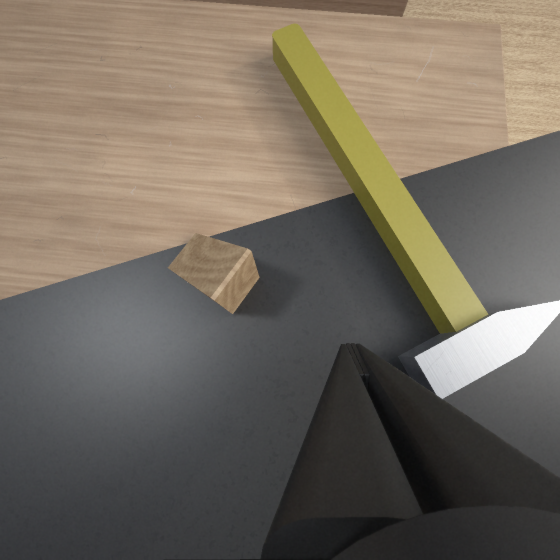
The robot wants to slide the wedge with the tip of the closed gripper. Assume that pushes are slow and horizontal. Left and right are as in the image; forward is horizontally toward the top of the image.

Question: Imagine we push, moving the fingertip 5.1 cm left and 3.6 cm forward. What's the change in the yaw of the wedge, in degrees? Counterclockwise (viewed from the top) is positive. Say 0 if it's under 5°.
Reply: 0

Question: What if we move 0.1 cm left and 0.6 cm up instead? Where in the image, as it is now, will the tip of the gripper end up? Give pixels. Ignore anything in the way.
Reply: (348, 360)

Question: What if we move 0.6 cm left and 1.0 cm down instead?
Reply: (331, 359)

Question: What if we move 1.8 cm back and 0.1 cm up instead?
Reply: (351, 405)

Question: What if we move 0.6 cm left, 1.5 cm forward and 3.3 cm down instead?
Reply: (323, 329)

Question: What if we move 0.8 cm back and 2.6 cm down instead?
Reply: (339, 375)

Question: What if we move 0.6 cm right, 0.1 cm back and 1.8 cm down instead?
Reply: (353, 360)
